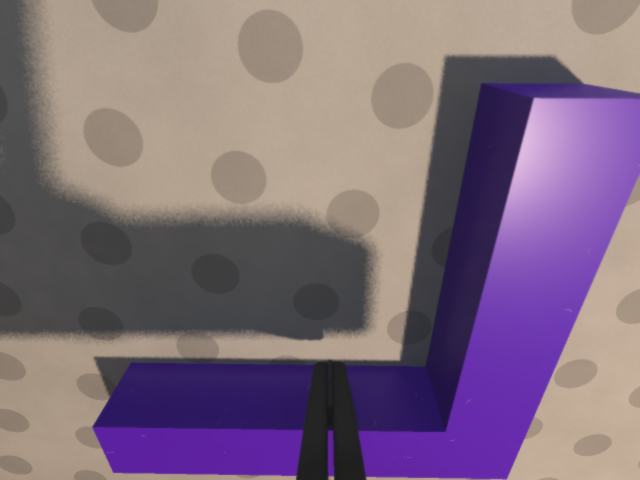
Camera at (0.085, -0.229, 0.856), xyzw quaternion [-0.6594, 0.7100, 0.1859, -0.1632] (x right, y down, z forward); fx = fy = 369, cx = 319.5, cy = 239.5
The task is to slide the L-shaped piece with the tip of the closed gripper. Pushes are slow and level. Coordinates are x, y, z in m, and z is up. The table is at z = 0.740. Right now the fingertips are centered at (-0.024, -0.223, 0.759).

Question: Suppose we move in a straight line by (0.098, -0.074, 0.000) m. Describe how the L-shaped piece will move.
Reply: It slides, and turns clockwise by about 10° (seen from above).
